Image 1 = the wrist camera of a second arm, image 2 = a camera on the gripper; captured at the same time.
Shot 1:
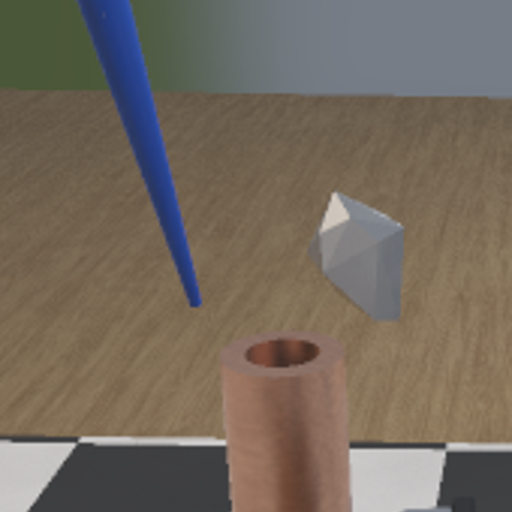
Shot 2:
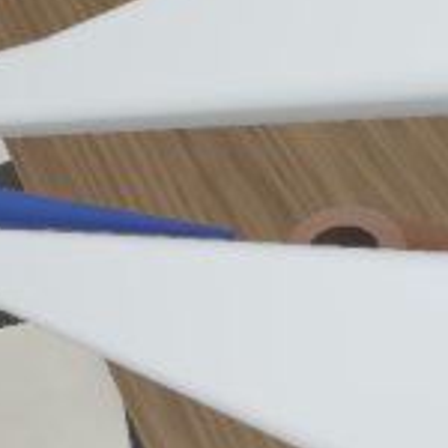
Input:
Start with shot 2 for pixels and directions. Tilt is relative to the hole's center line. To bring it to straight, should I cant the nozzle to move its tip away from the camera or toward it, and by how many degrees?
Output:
Tip away from the camera, 13°
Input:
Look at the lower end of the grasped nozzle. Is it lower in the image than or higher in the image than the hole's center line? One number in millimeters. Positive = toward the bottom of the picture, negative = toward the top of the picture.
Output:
0
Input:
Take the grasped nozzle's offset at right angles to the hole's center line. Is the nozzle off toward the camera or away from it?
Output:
away
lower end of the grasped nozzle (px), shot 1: [196, 305]
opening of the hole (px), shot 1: [282, 352]
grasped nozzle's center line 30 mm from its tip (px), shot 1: [110, 24]
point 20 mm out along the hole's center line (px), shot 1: [270, 165]
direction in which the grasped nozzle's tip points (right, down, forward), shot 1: [0.21, 0.92, 0.32]
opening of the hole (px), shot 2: [341, 254]
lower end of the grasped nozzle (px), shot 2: [232, 234]
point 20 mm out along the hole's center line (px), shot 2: [243, 238]
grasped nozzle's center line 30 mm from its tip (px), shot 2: [38, 211]
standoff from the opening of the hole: 3 mm
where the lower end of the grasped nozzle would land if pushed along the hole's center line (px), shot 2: [246, 236]
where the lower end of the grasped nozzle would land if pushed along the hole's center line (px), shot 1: [198, 332]
